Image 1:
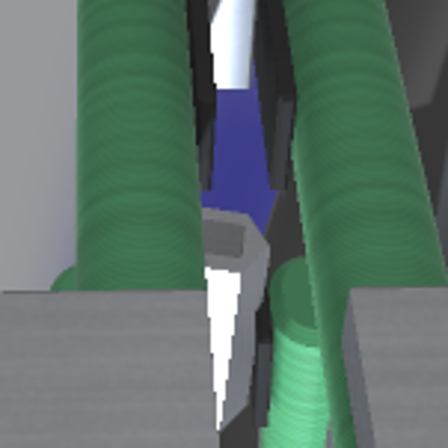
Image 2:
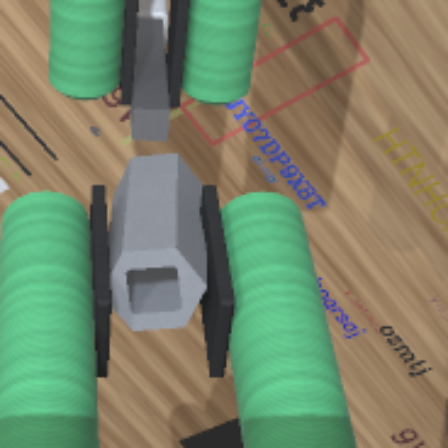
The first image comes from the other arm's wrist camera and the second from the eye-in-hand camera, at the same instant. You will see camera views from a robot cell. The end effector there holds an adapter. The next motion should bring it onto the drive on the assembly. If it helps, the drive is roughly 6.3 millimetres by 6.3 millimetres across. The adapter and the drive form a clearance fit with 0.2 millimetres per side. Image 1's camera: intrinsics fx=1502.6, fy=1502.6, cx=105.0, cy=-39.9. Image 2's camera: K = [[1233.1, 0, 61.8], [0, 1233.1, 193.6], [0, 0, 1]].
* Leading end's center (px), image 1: (218, 237)
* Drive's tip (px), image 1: (223, 71)
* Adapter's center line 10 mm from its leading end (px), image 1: (211, 294)
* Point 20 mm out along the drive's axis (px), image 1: (216, 180)
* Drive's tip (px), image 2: (150, 125)
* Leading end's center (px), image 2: (158, 190)
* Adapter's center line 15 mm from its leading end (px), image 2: (156, 236)
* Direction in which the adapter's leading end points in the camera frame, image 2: [0.09, -0.44, 0.89]
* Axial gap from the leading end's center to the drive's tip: 26.0 mm
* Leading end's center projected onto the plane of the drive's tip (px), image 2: (153, 101)
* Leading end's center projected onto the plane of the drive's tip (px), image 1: (227, 97)

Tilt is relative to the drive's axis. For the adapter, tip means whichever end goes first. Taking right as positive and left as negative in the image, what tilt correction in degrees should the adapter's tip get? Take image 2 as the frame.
-3°

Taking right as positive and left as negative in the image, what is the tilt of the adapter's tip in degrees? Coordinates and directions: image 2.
3°

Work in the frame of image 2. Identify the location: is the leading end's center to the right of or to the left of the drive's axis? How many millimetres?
0.7 mm right

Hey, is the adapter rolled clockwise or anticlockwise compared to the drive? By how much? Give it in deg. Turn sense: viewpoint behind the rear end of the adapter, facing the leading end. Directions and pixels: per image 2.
10 degrees anticlockwise

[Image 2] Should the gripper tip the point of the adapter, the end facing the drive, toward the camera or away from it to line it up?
Toward the camera

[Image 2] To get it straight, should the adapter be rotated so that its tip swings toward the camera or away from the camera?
Toward the camera

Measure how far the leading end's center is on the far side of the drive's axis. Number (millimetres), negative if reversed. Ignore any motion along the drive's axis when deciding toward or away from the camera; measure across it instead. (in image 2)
-4.6

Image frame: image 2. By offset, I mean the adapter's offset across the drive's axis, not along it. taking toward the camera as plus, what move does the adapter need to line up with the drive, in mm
-4.6 mm
